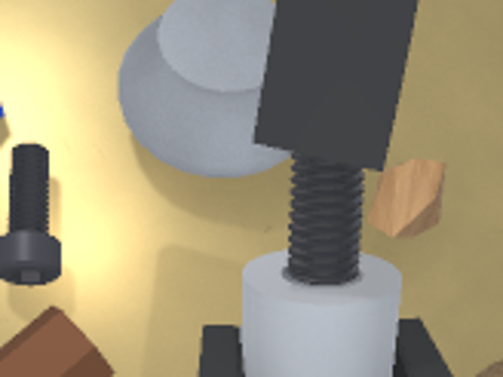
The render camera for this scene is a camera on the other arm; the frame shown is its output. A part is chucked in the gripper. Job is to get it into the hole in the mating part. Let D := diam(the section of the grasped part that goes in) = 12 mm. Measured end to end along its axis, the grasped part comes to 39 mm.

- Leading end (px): [322, 273]
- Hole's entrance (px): [322, 273]
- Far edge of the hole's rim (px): [323, 259]
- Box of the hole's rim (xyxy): [281, 259, 363, 288]
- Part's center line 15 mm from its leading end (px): [327, 182]
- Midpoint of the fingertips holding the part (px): [330, 137]
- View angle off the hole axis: 69°
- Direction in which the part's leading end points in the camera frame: [0.00, 0.99, 0.11]
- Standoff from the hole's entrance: 0.2 mm
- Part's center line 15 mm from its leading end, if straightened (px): [327, 182]
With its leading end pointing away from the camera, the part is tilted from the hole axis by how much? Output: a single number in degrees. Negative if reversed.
0
